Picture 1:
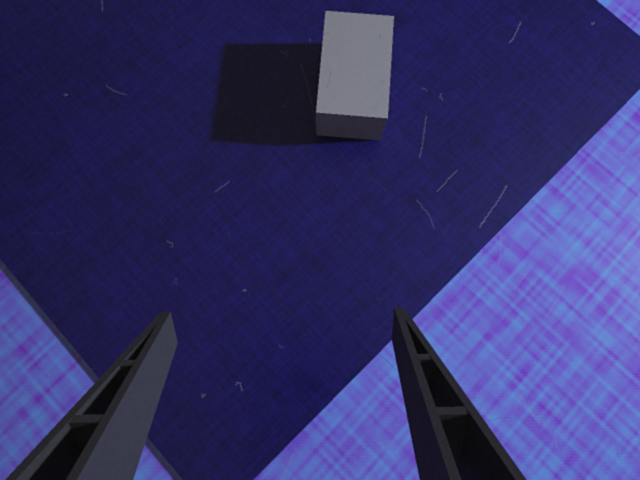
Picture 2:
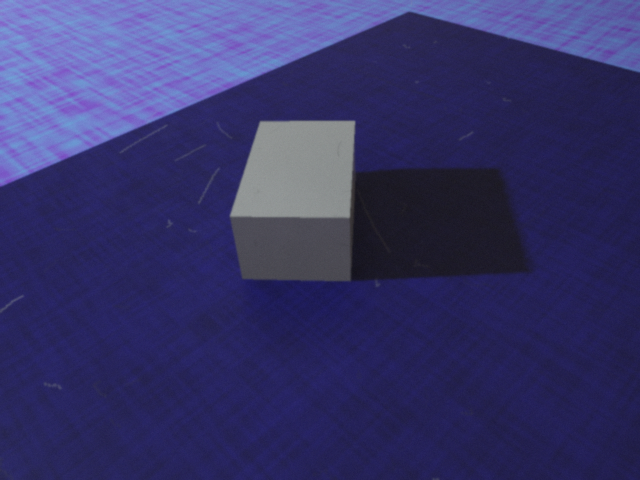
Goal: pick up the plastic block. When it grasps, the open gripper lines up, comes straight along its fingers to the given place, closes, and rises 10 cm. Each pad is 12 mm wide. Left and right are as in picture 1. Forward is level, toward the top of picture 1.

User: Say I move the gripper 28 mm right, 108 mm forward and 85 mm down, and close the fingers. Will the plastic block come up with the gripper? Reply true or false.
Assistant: true

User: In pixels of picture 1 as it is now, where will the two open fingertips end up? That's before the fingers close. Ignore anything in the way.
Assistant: (291, 119) and (411, 117)

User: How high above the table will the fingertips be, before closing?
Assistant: 14 mm

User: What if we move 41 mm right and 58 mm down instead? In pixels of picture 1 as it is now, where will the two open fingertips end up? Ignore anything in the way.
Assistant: (316, 325) and (466, 322)

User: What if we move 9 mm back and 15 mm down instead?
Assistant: (187, 354) and (385, 350)

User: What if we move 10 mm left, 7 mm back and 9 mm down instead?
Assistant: (148, 350) and (355, 346)
